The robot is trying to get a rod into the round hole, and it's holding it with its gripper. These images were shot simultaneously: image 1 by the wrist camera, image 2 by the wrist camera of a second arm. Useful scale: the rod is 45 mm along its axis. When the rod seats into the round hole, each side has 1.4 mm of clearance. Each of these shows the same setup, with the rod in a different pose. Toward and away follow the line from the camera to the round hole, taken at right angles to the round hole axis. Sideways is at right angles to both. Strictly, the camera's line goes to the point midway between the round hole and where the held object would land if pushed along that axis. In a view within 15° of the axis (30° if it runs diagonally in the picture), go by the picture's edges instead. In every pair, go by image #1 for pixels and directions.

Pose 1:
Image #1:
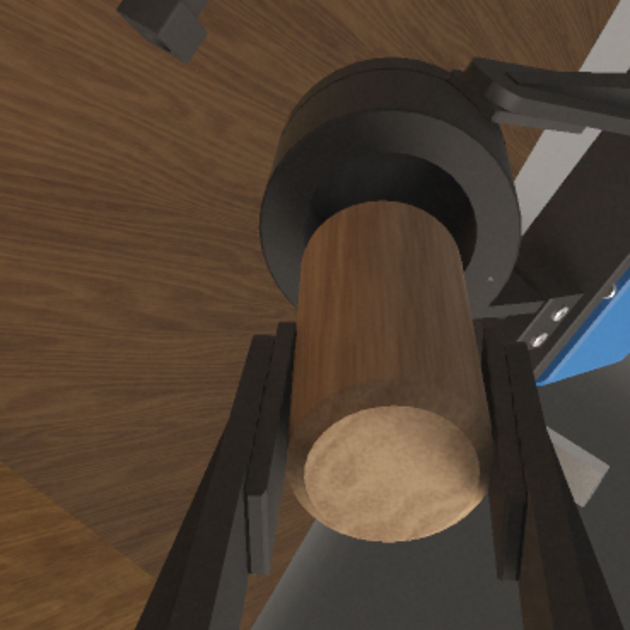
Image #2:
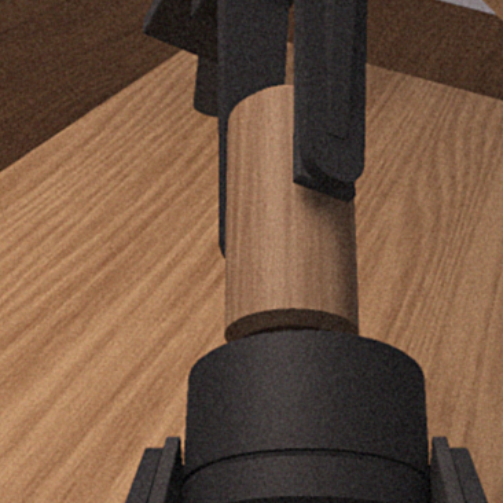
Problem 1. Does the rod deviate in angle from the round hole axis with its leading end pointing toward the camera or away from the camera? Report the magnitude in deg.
Toward, 2°
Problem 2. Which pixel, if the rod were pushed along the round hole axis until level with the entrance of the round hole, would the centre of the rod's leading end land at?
(382, 246)

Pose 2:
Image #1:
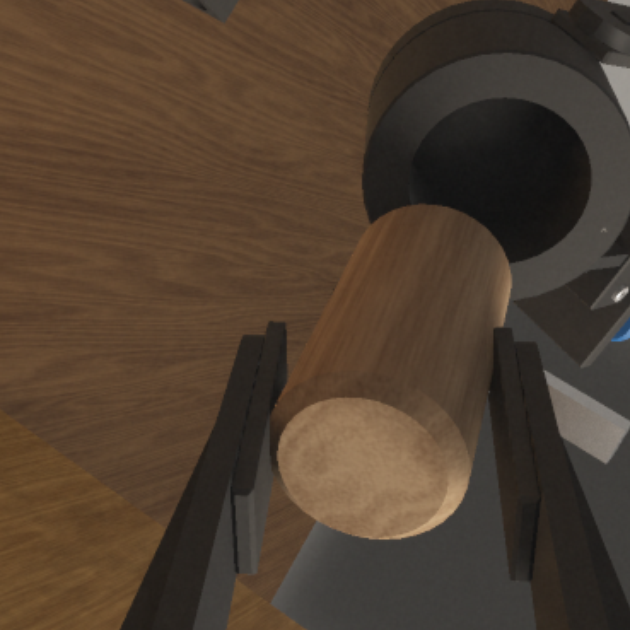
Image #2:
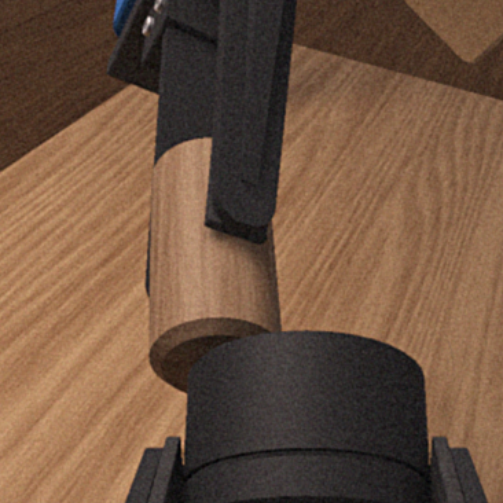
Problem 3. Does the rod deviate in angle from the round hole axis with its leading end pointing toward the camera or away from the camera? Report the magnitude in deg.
Away, 2°
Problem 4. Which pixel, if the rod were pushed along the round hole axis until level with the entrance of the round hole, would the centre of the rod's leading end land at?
(432, 259)

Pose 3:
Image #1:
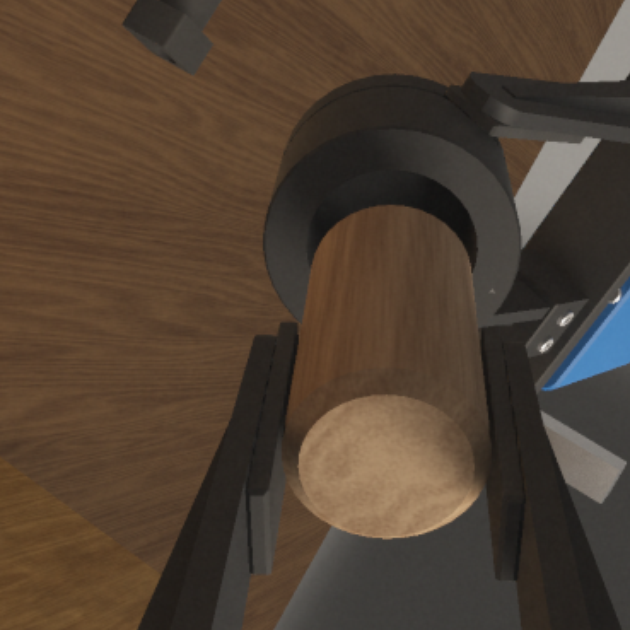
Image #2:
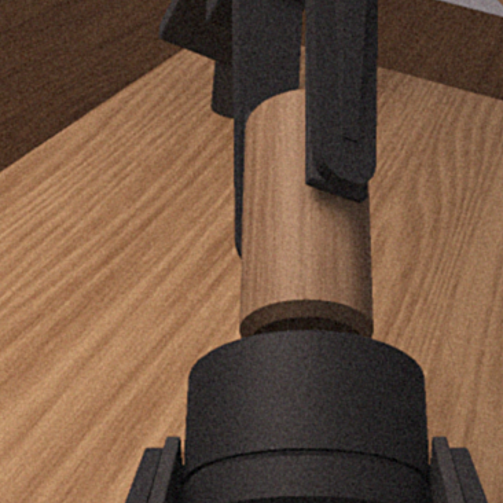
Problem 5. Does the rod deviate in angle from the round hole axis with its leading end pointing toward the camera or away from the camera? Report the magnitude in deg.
0°
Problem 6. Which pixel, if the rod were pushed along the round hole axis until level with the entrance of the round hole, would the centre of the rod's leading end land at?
(391, 249)

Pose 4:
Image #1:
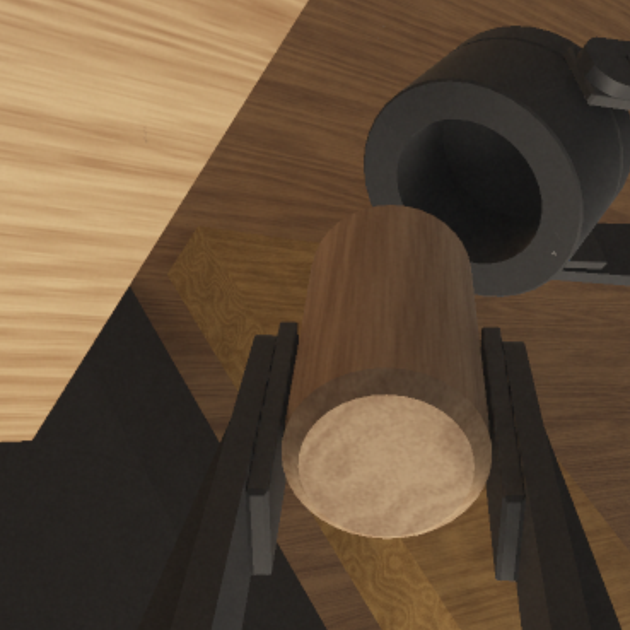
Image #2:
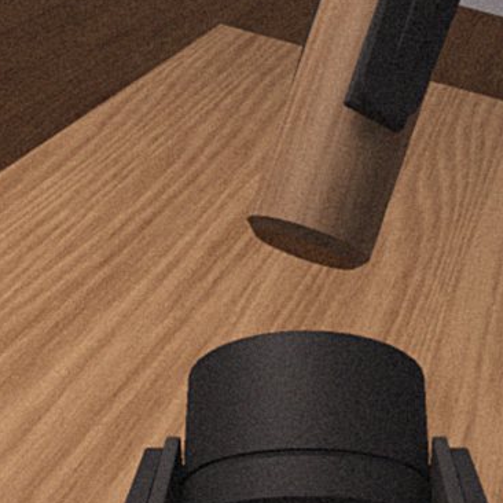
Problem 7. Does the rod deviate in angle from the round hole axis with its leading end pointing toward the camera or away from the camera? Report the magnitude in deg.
Away, 22°
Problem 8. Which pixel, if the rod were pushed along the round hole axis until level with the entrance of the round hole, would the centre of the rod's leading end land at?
(466, 195)

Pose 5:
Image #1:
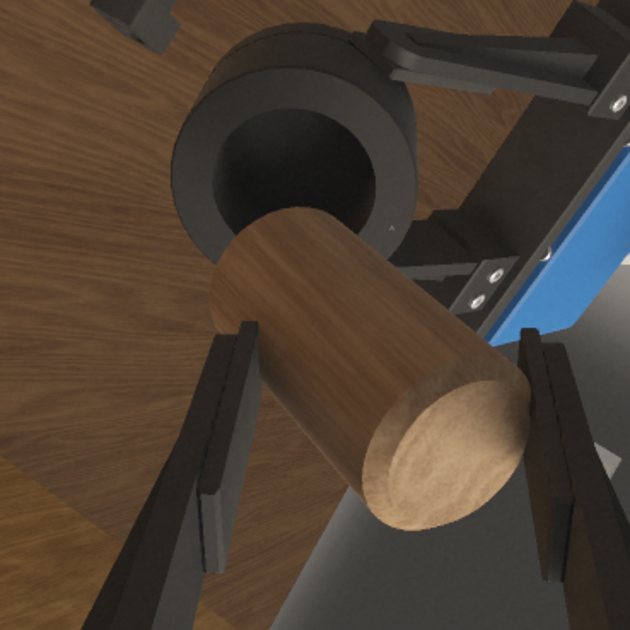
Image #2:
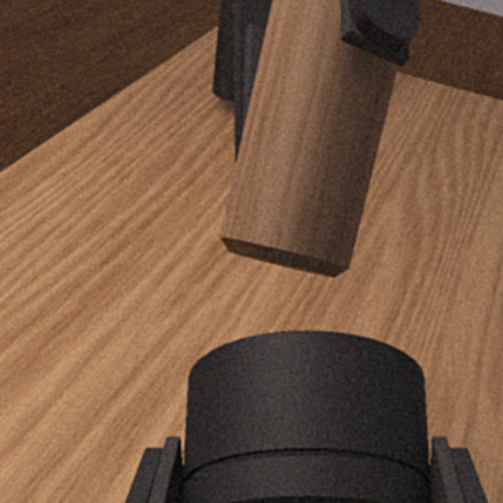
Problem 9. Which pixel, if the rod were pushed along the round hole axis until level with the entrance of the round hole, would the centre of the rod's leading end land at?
(293, 214)

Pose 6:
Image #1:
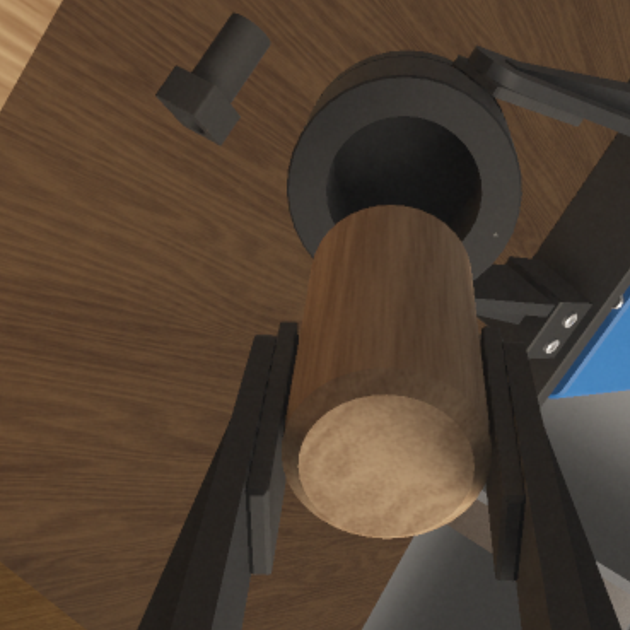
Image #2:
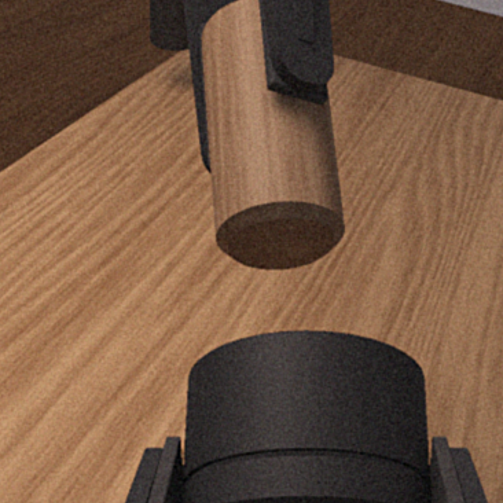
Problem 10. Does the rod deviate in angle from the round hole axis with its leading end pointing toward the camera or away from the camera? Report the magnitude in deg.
Toward, 7°
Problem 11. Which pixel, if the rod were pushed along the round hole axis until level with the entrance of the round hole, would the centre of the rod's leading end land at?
(396, 218)
